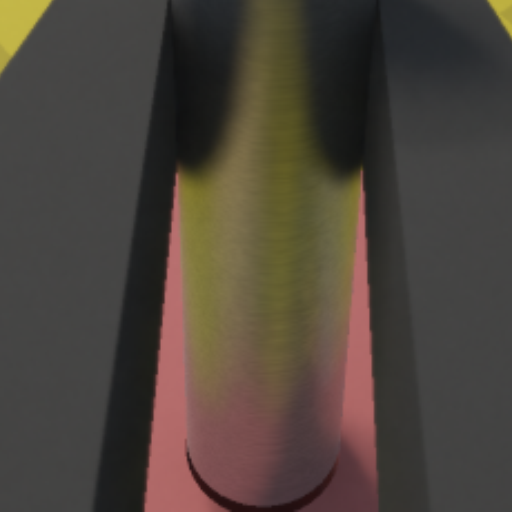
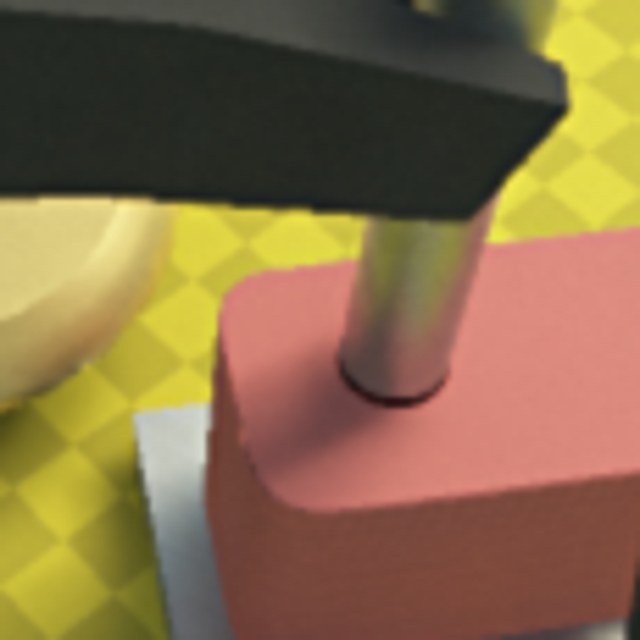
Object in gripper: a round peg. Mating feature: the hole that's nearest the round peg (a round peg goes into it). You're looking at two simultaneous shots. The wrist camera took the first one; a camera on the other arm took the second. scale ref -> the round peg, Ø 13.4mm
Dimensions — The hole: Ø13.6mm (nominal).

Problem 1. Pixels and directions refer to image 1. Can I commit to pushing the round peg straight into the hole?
Yes. It's lined up and straight, so push it straight in.
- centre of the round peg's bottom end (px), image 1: [263, 434]
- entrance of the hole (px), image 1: [263, 445]
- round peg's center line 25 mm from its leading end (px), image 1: [267, 274]
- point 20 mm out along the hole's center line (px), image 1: [266, 323]
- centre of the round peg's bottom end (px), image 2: [394, 352]
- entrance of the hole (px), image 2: [393, 361]
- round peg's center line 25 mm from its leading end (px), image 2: [427, 221]
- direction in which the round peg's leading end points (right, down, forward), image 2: [-0.03, 0.52, 0.85]
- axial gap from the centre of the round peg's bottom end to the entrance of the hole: 2.1 mm
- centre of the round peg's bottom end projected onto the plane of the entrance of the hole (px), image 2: [392, 361]
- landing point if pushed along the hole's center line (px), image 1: [263, 446]
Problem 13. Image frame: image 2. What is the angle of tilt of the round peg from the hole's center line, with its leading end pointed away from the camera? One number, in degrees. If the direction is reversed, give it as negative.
0
